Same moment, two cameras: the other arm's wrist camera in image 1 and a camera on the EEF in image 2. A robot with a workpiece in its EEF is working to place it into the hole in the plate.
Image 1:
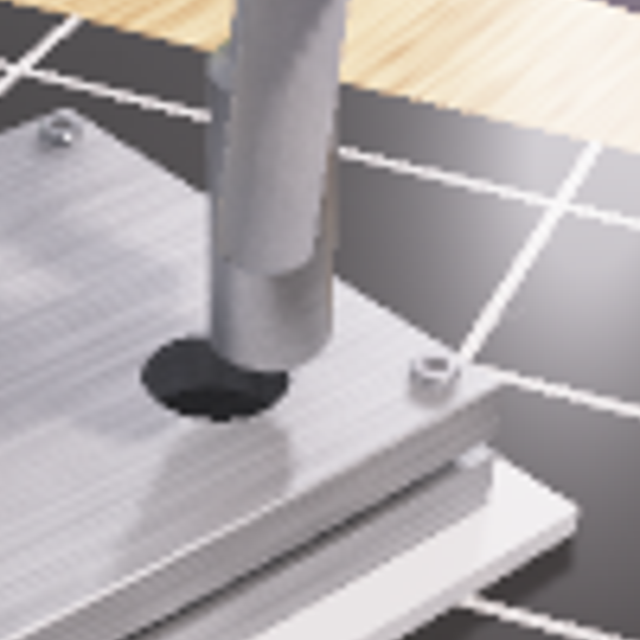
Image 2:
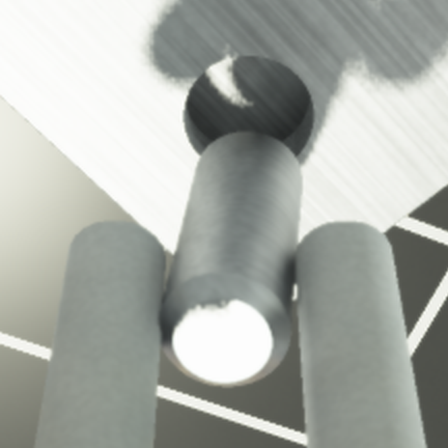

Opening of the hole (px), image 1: (215, 376)
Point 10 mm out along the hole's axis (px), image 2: (249, 153)
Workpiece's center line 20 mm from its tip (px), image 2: (236, 252)
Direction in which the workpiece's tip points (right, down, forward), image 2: [0.08, -0.50, 0.86]

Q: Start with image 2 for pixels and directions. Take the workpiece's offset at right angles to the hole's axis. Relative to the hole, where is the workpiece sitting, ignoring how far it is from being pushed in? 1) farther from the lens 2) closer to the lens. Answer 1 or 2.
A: 1

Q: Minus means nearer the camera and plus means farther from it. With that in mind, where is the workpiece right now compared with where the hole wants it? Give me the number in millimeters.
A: +6 mm
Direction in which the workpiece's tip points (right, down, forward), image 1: [0.01, 0.88, 0.47]

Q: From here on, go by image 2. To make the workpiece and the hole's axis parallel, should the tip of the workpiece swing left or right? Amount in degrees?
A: 5 degrees left

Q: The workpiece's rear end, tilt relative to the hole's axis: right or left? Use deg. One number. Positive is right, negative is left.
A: -5
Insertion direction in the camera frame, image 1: [-0.03, 0.92, 0.40]
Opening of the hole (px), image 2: (248, 117)
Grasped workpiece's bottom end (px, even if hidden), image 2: (249, 175)
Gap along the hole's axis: 5 mm
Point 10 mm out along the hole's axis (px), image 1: (219, 301)
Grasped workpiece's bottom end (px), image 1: (269, 344)
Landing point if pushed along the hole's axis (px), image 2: (248, 159)
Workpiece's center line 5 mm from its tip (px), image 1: (270, 309)

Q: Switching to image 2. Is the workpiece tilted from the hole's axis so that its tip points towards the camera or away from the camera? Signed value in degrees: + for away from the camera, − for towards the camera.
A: 2
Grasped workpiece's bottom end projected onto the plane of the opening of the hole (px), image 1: (267, 378)
